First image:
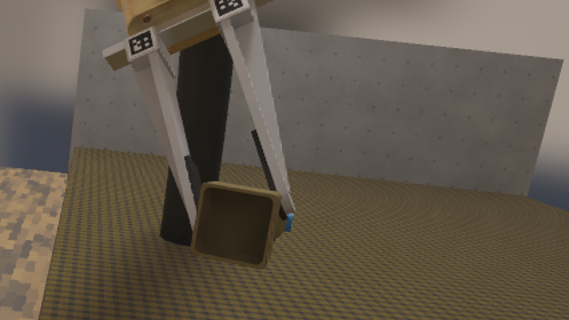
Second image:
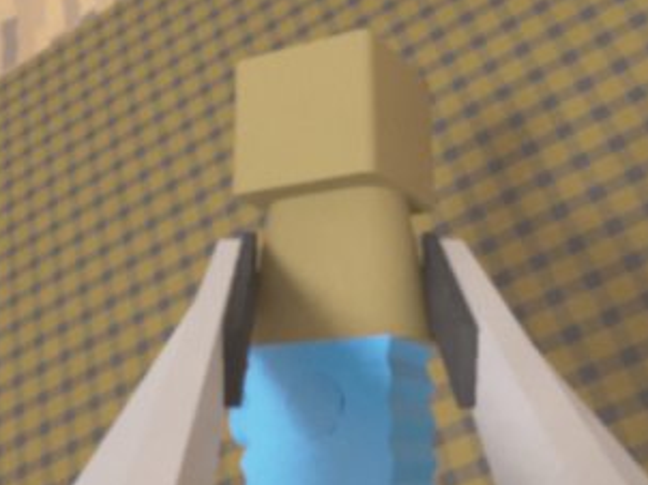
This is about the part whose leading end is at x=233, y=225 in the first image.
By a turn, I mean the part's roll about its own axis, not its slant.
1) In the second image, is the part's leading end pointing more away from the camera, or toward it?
away
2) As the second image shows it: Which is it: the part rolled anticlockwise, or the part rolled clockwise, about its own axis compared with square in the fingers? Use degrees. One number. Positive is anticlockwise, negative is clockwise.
30
